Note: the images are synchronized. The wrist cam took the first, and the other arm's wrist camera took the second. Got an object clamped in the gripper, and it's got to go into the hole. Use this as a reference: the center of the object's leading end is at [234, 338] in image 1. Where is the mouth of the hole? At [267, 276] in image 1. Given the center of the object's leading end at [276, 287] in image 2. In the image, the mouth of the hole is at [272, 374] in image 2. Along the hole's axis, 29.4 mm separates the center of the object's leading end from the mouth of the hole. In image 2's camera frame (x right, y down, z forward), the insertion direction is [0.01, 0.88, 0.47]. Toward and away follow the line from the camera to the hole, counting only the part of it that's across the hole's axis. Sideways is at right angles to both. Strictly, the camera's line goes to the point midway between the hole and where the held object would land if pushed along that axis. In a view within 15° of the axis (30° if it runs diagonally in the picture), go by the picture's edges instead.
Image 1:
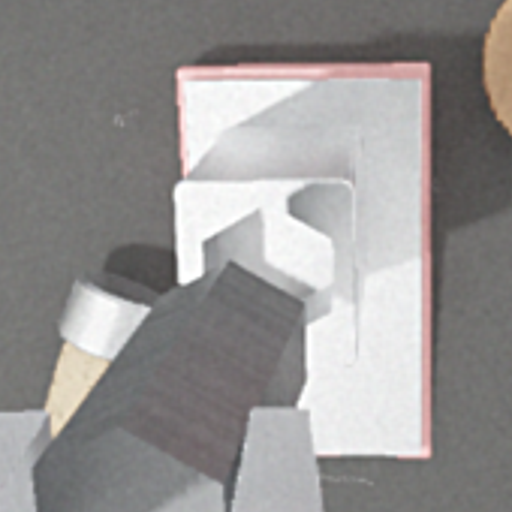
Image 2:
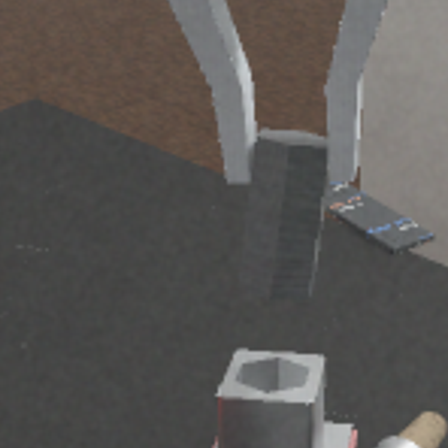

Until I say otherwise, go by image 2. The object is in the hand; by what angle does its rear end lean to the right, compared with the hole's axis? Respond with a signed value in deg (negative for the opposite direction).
7
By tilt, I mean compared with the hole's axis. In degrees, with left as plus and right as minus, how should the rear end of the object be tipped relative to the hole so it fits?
+7°
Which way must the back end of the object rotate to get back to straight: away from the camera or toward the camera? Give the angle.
Toward the camera, 4°
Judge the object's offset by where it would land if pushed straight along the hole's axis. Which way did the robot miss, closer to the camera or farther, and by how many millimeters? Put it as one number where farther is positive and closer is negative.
-0.9 mm
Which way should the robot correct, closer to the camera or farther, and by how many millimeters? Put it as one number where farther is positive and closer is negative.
+0.9 mm
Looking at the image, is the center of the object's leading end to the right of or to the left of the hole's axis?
Right
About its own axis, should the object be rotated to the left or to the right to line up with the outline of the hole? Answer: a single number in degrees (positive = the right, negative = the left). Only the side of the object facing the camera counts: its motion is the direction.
0
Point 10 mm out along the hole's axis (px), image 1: [259, 296]
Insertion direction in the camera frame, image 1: [0.04, -0.26, 0.96]
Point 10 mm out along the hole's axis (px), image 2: [272, 345]
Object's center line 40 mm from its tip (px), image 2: [293, 152]
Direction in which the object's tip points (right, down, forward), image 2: [-0.12, 0.91, 0.40]
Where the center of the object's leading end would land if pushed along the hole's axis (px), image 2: [276, 375]
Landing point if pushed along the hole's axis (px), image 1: [260, 272]
